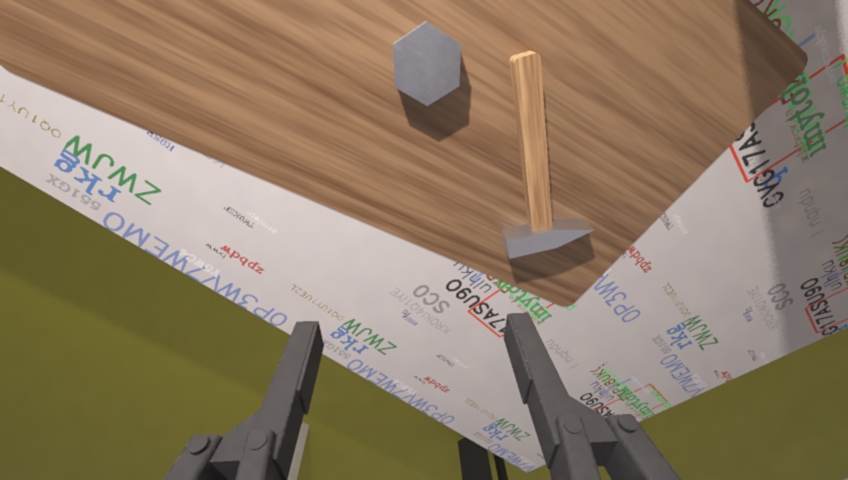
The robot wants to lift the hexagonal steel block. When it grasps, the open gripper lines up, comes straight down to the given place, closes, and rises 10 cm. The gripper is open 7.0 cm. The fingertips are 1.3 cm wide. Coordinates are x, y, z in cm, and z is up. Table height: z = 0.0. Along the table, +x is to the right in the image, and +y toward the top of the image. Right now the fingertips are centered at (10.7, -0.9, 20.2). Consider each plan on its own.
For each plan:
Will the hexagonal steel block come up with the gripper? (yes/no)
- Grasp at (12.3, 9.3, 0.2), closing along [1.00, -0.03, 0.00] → no
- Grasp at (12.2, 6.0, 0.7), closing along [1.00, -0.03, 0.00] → yes
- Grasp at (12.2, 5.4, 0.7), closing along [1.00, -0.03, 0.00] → yes
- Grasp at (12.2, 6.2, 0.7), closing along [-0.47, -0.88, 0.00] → yes
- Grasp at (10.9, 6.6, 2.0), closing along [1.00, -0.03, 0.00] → no
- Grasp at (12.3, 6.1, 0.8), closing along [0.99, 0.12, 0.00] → yes
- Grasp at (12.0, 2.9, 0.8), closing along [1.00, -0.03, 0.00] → no
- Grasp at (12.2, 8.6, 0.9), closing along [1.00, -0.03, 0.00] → no
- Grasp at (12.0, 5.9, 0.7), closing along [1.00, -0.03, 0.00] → yes
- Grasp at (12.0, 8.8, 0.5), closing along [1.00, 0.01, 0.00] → no
